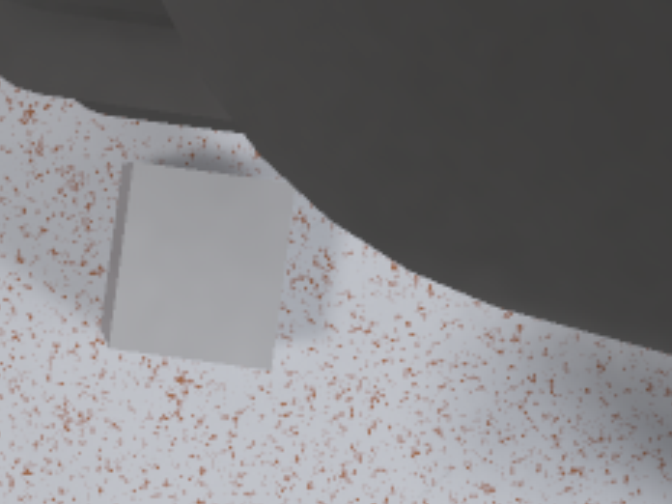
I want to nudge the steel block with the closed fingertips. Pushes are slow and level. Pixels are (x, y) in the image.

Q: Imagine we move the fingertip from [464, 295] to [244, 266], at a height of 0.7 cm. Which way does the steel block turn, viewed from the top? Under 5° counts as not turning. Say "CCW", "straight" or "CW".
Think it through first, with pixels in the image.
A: In the image, it goes mostly left.
The center of mass is at [192, 260]. Projected to the push's height, it's at [187, 258].
The push's line passes through the center of mass.
Pushing left, through the center of mass, slides it with almost no turn.
Answer: straight
